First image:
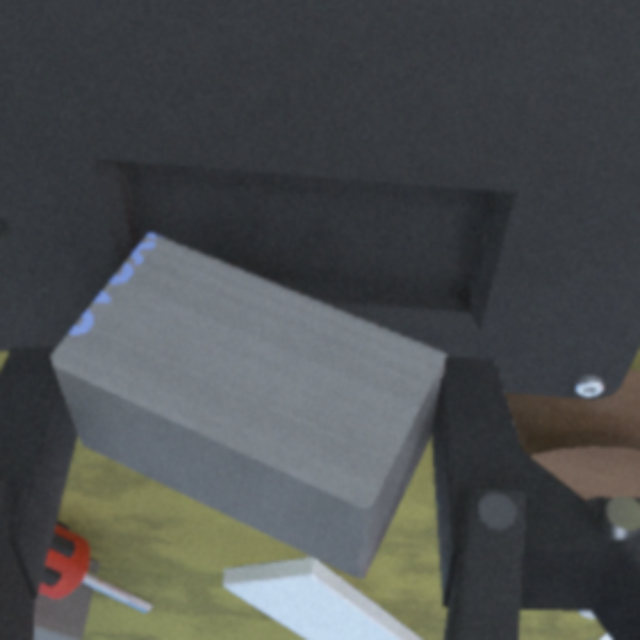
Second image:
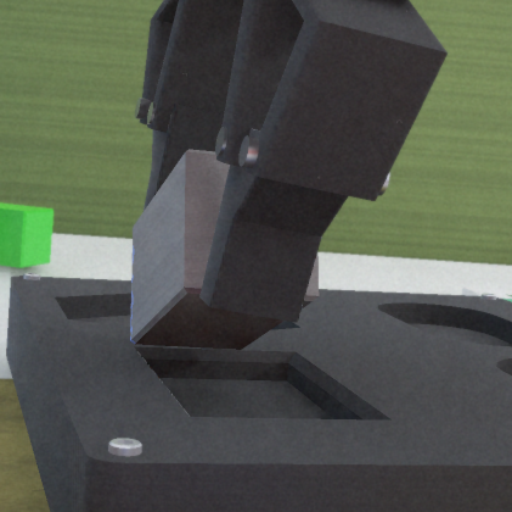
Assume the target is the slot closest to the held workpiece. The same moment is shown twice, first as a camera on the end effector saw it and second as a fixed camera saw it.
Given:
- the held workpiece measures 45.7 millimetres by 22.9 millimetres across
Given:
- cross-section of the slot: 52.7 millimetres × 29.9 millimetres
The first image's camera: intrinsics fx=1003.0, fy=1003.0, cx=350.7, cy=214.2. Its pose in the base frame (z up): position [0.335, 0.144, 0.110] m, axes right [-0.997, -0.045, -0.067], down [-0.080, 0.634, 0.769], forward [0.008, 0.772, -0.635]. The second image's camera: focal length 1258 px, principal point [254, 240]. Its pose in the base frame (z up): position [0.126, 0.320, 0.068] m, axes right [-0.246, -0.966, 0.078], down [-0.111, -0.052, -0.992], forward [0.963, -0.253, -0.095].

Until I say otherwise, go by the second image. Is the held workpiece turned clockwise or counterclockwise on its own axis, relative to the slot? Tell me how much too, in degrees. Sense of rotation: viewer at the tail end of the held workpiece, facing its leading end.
1.1° counterclockwise
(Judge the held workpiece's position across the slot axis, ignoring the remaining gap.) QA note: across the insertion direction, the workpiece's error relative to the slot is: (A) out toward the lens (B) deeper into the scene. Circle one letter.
A
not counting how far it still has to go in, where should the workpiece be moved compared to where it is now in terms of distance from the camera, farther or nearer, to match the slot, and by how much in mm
farther, 1.3 mm
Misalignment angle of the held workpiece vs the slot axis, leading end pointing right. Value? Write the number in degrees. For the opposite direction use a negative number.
+4.3
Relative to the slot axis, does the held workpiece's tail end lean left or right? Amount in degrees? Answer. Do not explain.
4.3° left
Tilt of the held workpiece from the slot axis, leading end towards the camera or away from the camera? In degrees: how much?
21.3° towards
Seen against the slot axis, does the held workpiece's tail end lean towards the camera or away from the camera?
away
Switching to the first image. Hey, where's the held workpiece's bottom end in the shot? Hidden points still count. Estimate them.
[294, 334]
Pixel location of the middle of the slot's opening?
[304, 252]
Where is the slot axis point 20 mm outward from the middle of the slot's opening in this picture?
[289, 370]
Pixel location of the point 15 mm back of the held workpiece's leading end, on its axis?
[244, 415]
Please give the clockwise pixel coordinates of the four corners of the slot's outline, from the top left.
[111, 170], [499, 201], [469, 322], [137, 296]
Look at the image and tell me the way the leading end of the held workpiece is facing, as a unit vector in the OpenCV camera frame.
[0.43, -0.68, 0.60]
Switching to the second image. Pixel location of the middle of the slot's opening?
[250, 379]
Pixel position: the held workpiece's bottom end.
[217, 324]
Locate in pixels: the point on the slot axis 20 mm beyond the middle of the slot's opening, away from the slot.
[258, 270]
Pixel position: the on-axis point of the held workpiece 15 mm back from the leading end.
[217, 243]
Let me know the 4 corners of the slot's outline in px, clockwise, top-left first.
[145, 349], [289, 353], [376, 417], [199, 413]
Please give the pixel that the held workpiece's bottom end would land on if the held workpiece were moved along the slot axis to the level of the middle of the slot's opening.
[212, 378]
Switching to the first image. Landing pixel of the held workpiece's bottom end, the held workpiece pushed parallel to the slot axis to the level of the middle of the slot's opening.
[301, 279]
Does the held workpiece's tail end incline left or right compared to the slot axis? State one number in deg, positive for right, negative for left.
-21.7
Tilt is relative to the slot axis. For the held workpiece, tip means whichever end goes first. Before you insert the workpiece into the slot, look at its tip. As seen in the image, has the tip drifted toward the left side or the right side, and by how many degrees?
The right side, 21.7 degrees
